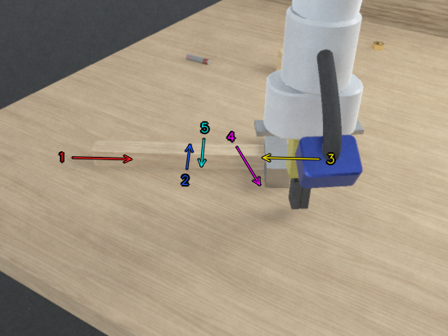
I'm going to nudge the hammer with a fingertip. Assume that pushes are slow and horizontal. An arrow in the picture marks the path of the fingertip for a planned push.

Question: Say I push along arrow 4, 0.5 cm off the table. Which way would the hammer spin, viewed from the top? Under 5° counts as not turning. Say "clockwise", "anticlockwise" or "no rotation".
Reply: anticlockwise
